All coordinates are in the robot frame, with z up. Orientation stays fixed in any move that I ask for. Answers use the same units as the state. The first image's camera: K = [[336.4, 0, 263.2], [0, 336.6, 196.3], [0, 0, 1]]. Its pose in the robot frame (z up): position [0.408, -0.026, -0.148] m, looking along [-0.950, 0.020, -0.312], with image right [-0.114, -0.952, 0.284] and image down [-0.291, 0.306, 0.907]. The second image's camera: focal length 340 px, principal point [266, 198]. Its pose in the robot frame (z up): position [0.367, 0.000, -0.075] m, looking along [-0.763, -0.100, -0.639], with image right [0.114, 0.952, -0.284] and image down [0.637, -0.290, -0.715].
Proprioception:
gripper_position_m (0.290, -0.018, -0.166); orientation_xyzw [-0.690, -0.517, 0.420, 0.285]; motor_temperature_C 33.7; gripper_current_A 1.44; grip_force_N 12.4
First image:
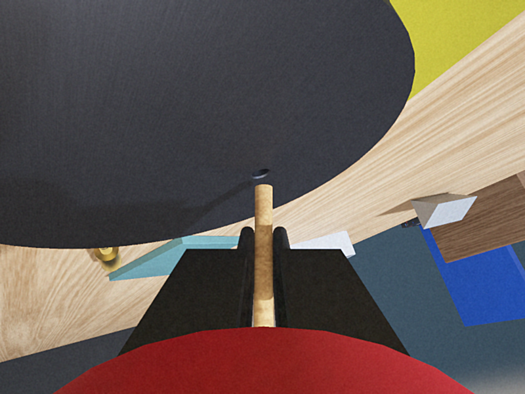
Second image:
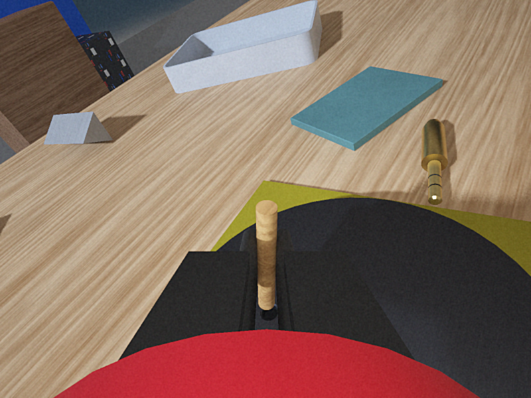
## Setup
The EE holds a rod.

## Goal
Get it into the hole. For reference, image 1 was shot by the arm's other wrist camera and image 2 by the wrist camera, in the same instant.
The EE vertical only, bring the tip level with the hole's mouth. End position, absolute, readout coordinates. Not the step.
(0.290, -0.018, -0.171)
